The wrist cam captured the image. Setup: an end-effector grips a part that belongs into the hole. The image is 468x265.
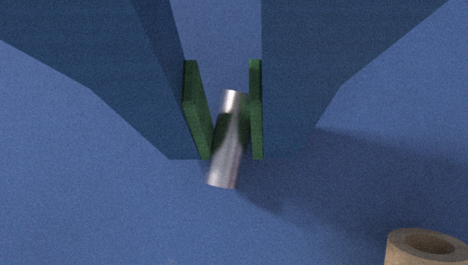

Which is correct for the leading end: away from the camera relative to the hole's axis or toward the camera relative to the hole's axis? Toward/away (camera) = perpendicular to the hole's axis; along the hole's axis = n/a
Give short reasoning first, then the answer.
Leading end at x=221, y=184, hole at x=429, y=243
Gap along the axis ≈ 6.1 mm
Pushed straight in, it lands at x=219, y=212
Its miss has a component of 2.1 px away from the camera
Scale that way ≈ 1.77 px/mm
Offset = 2.1 / 1.77 = 1.2 mm
Answer: Away

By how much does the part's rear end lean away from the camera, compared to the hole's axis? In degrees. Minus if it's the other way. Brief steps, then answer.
Leading end at x=221, y=184
10 mm back along its center line: x=231, y=138
If it were straight, that would be at x=225, y=138
The difference has a component of 2.5 px away from the camera
At about 1.39 px/mm, that's 2.5 / 1.39 = 1.8 mm
Its rear end leans asin(1.8 / 10) = 10° that way, so its leading end points toward the camera
Answer: 10

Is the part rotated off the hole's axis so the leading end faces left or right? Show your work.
Leading end at x=221, y=184
10 mm back along its center line: x=231, y=138
If it were straight, that would be at x=225, y=138
The difference has a component of 4.0 px right
At about 4.71 px/mm, that's 4.0 / 4.71 = 0.8 mm
Its rear end leans asin(0.8 / 10) = 5° that way, so its leading end points left
Answer: Left
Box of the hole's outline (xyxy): [404, 233, 455, 254]
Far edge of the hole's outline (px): x=425, y=234
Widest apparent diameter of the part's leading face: 36 px
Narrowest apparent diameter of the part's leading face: 5 px
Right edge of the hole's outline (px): x=454, y=247
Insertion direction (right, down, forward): [-0.10, 0.99, 0.14]
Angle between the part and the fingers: 68 degrees
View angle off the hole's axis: 70 degrees
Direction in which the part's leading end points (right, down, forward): [-0.20, 0.98, -0.03]
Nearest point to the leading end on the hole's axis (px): x=433, y=214
